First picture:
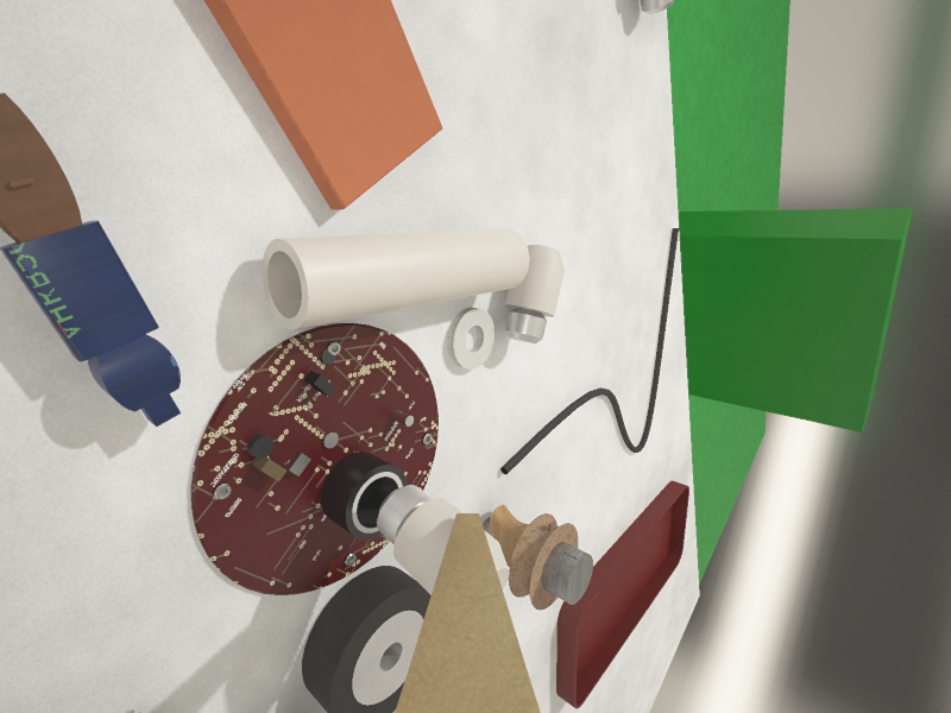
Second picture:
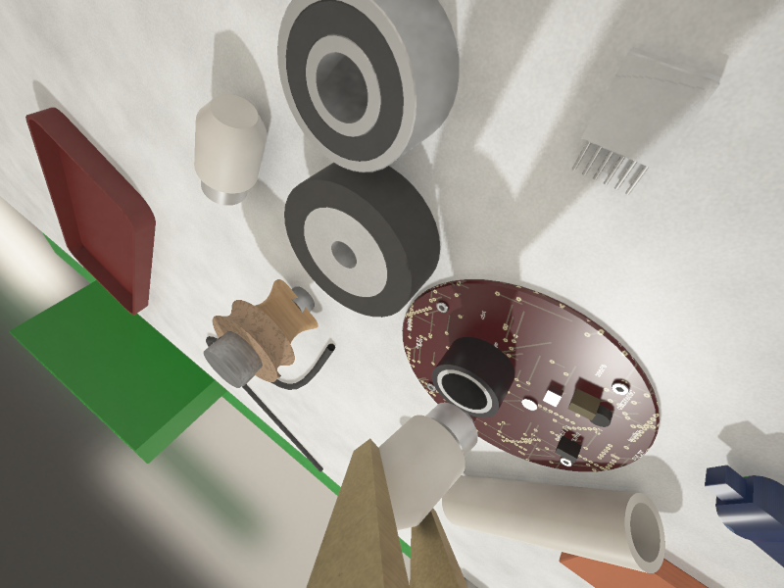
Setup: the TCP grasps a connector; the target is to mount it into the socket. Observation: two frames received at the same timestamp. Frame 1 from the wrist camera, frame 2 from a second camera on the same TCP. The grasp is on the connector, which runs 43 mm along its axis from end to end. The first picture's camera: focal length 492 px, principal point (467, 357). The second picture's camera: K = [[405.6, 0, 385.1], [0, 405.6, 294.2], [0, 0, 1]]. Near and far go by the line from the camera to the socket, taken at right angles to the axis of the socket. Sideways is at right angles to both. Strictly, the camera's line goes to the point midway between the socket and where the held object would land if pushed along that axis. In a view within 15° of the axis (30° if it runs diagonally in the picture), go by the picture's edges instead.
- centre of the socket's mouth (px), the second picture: (463, 391)
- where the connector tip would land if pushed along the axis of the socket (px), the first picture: (375, 493)
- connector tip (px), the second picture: (459, 420)
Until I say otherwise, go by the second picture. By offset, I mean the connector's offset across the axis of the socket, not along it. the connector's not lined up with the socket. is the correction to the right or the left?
to the left
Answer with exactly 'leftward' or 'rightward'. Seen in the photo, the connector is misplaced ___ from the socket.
rightward
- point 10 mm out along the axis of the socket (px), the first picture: (397, 513)
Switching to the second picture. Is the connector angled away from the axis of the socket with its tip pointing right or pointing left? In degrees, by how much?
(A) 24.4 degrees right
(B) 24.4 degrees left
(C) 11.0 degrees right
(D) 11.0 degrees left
C
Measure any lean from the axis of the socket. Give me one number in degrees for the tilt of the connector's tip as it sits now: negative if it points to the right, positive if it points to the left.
-11.0°
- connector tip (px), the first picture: (394, 504)
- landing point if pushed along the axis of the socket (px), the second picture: (472, 399)
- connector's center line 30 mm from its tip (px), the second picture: (402, 478)
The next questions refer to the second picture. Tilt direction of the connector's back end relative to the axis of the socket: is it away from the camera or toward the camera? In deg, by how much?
toward, 7.3 degrees
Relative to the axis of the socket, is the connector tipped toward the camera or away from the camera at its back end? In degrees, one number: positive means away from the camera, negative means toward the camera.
-7.3
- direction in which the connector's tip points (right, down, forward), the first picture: [-0.72, -0.39, 0.58]
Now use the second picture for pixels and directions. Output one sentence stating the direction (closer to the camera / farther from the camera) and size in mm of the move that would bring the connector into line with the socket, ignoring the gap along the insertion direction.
Move it 1.1 mm closer to the camera.
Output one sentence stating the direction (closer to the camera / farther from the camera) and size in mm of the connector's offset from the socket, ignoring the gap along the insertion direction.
The connector is 1.1 mm farther from the camera.
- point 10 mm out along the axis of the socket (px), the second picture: (450, 412)
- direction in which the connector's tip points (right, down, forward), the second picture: [0.69, -0.40, 0.61]
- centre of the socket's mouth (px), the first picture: (378, 502)
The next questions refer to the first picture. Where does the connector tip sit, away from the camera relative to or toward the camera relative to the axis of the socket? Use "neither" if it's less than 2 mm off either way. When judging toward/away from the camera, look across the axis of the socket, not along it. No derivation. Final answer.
toward
